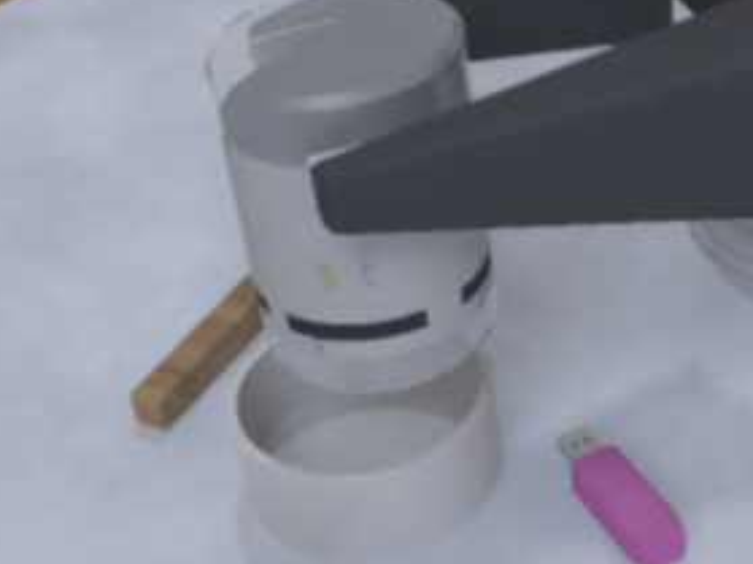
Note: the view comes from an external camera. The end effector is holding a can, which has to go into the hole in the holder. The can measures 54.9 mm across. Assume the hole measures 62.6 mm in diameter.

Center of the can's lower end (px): (382, 323)
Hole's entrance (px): (359, 386)
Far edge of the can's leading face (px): (370, 264)
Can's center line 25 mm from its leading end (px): (367, 236)
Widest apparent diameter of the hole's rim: 249 px
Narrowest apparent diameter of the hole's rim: 156 px
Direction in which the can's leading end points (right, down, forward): [0.11, 0.79, 0.60]
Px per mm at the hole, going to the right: 4.0
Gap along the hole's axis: 24.8 mm
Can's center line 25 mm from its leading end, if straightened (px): (366, 237)
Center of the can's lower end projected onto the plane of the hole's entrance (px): (397, 403)
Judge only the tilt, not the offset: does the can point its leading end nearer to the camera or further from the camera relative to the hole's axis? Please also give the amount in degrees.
0°
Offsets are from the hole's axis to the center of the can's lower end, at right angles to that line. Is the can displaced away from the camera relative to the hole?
No
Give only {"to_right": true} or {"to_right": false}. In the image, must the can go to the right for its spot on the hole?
{"to_right": false}
